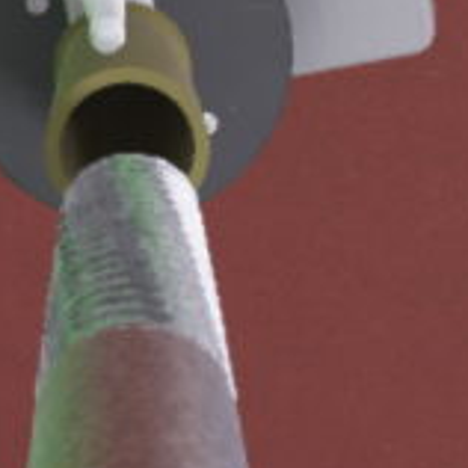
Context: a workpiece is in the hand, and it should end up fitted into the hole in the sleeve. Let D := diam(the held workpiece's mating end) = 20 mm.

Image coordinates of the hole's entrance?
[126, 149]

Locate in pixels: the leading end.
[128, 217]

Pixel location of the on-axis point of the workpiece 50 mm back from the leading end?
[134, 384]

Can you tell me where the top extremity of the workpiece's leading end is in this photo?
[130, 156]

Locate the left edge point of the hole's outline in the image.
[59, 148]

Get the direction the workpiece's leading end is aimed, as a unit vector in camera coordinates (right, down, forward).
[0.06, -0.35, 0.93]

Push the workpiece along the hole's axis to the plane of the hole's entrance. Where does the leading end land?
[126, 178]

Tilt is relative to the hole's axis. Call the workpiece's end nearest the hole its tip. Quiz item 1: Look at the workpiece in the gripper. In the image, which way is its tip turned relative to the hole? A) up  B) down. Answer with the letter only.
A

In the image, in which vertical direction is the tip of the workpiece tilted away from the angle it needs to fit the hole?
Up

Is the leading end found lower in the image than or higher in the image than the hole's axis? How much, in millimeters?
lower, 4.7 mm

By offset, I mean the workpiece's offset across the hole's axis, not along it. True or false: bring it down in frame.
False

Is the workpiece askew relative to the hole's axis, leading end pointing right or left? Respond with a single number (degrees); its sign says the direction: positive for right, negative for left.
0
